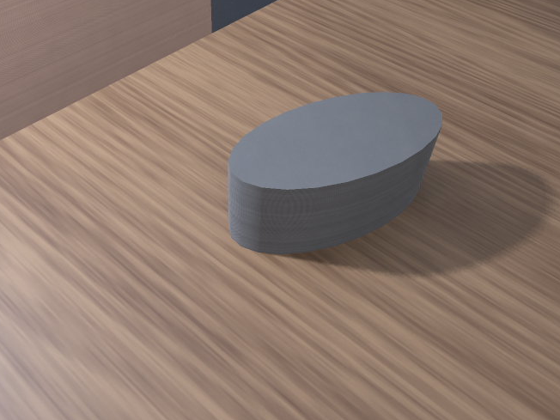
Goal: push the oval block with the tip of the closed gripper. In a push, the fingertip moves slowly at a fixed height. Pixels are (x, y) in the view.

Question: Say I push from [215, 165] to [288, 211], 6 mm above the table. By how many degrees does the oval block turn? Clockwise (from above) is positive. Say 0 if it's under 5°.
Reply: -29
